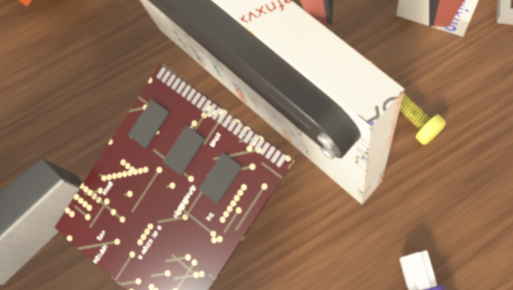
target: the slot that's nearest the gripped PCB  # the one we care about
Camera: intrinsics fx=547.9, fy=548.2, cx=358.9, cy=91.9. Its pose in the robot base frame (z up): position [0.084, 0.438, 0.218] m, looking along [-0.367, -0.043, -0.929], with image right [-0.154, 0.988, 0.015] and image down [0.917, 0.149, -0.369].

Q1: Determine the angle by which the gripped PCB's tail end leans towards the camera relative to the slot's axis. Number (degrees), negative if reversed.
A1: -17
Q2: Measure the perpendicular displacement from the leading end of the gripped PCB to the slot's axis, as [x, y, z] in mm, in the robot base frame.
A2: [-2.5, -4.1, -1.5]
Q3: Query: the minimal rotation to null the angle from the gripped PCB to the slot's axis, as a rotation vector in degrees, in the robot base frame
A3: [-11, -17, -5]
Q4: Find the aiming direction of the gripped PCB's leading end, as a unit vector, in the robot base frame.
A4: [-0.84, 0.42, 0.34]
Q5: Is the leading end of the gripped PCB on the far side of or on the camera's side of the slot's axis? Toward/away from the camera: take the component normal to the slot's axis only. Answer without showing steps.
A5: camera's side
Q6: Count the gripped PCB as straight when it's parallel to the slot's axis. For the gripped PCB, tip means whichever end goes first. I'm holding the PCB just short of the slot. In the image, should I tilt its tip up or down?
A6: Down
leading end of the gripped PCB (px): (225, 110)
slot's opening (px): (245, 72)
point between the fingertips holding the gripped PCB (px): (137, 246)
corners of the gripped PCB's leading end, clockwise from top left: (161, 64), (164, 65), (293, 158), (291, 158)
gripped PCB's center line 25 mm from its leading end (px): (179, 181)
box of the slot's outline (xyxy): [185, 21, 308, 127]
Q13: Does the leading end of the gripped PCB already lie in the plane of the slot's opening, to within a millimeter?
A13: no
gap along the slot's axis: 12.3 mm
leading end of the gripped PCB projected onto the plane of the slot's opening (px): (255, 80)
